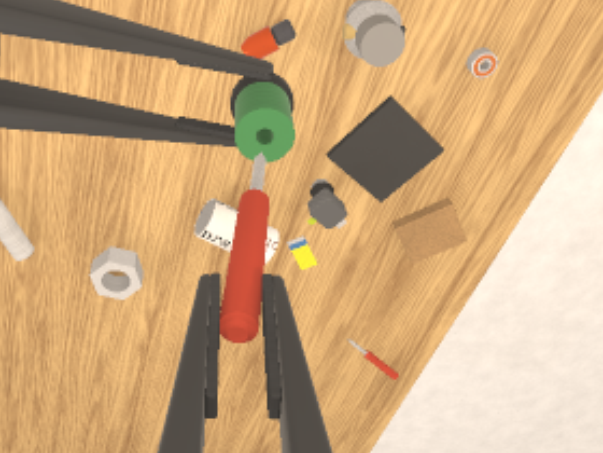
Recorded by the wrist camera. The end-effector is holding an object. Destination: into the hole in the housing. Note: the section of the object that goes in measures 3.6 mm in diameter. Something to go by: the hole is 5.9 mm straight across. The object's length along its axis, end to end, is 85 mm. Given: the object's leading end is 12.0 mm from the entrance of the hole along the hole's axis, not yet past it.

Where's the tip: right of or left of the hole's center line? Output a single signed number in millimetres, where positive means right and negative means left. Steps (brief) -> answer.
Tip at [261, 153], hole at [264, 137]
Gap along the axis ≈ 12.0 mm
Pushed straight in, it lands at [259, 135]
Its miss has a component of 4.9 px left
Scale that way ≈ 3.03 px/mm
Offset = 4.9 / 3.03 = 1.6 mm
So: -1.6

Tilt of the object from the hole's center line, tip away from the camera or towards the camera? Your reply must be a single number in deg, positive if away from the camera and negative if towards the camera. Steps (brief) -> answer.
If it were straight, the object would be seen about 30° from end-on
It's seen about 25° from end-on
Its tail end leans 30 - 25 = 5° towards the camera, so its tip points away from the camera
So: 5

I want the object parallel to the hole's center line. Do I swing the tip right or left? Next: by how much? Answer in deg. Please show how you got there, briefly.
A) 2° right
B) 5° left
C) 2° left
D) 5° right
Tip at [261, 153]
50 mm back along its center line: [249, 239]
If it were straight, that would be at [268, 254]
The difference has a component of 17.2 px left
At about 4.08 px/mm, that's 17.2 / 4.08 = 4.2 mm
Its tail end leans asin(4.2 / 50) = 5° that way, so its tip points right
So: B
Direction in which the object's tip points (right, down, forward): [0.08, -0.53, 0.84]
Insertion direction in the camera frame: [-0.01, -0.60, 0.80]
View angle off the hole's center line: 28°
